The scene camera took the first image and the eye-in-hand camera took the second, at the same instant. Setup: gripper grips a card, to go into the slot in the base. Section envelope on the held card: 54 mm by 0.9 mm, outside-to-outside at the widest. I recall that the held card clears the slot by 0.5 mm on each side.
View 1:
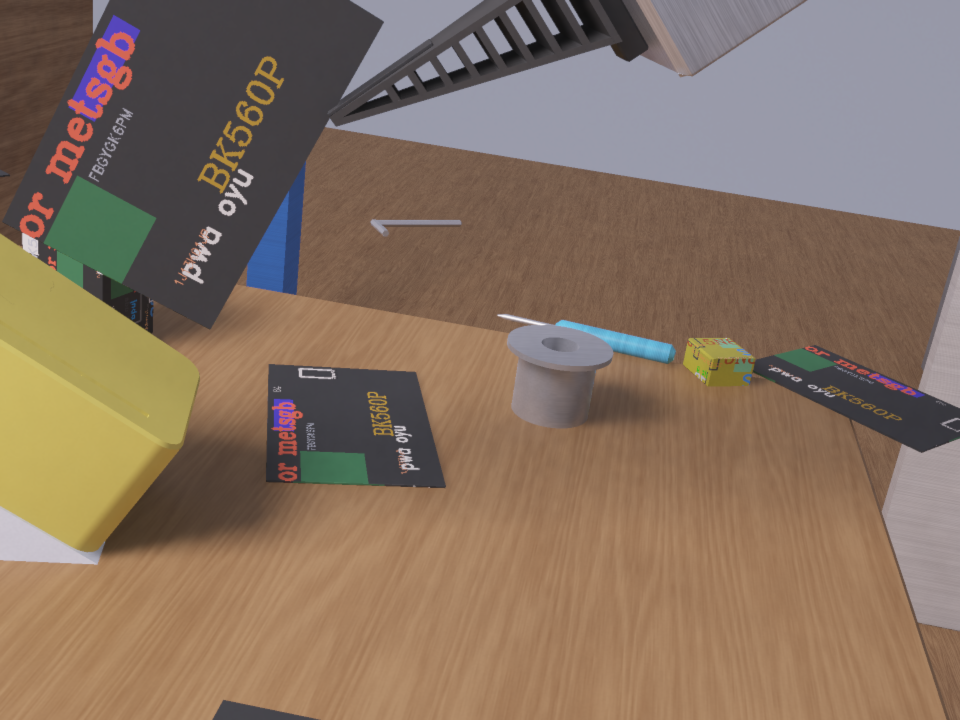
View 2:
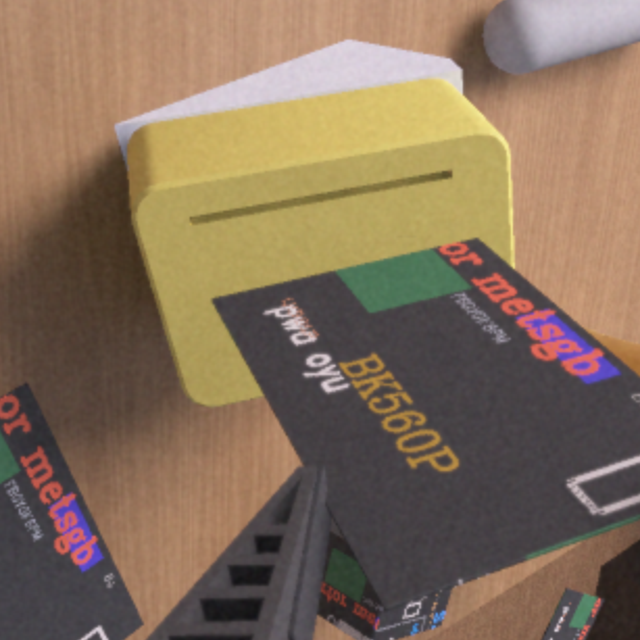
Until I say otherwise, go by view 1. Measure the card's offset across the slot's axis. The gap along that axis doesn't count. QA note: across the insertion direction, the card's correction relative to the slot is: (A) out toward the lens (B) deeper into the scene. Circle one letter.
A
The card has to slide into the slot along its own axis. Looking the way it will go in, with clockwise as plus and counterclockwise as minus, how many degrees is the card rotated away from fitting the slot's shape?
+3°
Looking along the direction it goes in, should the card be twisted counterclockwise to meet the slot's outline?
Yes.
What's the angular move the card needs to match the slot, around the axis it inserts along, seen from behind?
3 degrees counterclockwise
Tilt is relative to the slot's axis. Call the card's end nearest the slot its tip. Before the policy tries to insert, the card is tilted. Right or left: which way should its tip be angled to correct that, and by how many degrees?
Left, 8 degrees
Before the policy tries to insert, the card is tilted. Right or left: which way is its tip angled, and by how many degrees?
Right, 8 degrees
